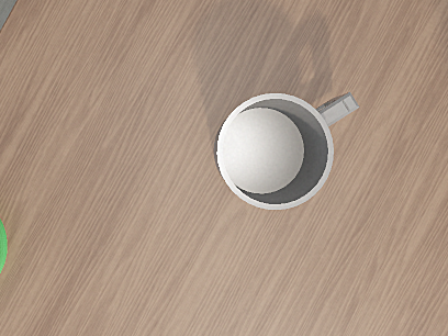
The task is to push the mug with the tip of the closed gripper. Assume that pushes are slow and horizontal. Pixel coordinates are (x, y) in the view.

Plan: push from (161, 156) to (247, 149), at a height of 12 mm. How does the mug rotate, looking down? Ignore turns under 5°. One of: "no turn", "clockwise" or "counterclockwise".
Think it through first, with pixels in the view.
In the view, it goes mostly right.
The center of mass is at (273, 146).
The push's line passes through the center of mass.
Pushing right, through the center of mass, slides it with almost no turn.
Answer: no turn
